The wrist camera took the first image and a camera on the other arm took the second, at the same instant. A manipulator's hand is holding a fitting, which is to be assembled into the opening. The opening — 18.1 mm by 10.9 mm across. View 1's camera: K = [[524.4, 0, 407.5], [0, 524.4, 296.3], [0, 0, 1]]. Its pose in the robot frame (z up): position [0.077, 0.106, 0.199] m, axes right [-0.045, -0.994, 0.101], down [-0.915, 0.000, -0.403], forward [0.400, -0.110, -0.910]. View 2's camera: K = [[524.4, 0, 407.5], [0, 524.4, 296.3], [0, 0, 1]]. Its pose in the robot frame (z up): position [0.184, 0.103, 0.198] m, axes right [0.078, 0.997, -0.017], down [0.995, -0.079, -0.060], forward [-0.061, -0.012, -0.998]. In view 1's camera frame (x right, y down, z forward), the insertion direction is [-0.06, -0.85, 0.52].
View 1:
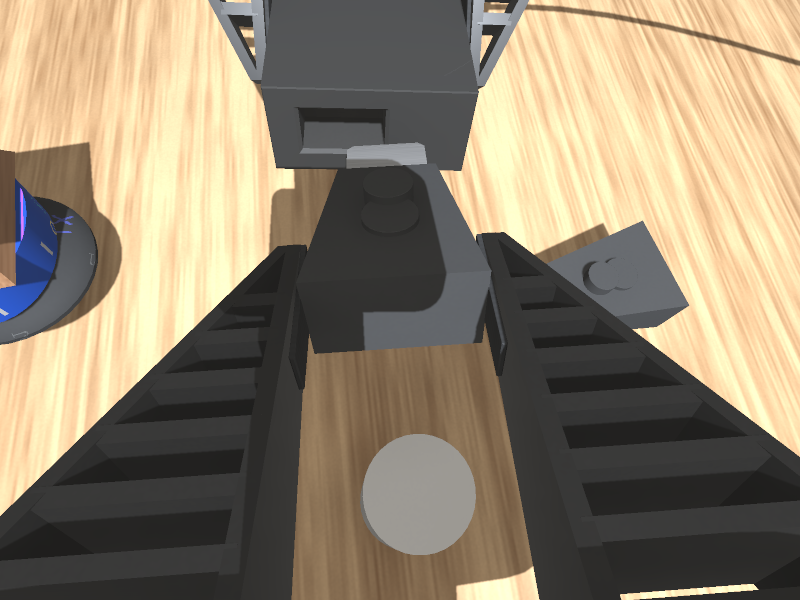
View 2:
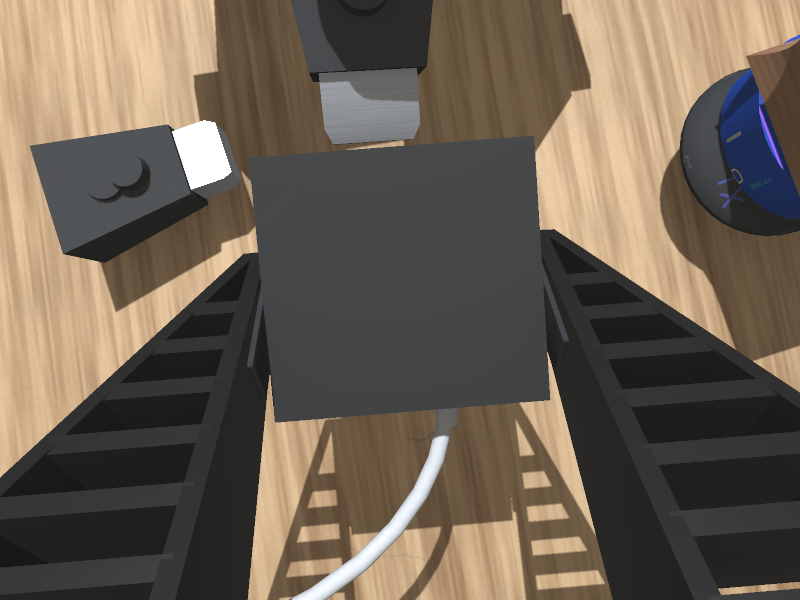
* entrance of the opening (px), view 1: (343, 132)
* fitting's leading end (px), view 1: (386, 160)
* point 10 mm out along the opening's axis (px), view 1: (342, 165)
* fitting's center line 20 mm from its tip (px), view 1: (390, 217)
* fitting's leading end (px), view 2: (372, 141)
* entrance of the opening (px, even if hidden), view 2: (427, 157)
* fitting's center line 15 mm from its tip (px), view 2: (365, 50)
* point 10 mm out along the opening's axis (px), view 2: (423, 97)
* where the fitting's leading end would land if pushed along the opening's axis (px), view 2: (374, 165)
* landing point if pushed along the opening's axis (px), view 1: (385, 146)
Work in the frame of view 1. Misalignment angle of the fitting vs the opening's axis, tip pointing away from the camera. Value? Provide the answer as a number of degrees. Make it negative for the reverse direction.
12
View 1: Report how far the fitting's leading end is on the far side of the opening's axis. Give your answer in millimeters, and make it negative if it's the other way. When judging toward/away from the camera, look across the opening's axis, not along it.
4.1
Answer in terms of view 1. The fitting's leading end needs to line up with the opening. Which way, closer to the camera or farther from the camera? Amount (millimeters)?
4.1 mm closer
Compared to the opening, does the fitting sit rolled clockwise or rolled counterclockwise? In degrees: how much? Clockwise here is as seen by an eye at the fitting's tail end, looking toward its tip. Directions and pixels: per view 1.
5° counterclockwise
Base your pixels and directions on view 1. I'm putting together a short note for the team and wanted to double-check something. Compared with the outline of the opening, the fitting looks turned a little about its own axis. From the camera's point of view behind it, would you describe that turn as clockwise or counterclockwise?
Counterclockwise
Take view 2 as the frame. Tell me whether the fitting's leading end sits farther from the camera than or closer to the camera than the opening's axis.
farther
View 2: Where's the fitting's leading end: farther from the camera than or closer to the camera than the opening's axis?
farther
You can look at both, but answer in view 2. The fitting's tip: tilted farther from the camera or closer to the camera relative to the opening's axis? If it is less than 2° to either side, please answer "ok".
farther
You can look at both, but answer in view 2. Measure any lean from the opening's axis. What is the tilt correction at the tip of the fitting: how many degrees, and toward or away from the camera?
12° toward the camera
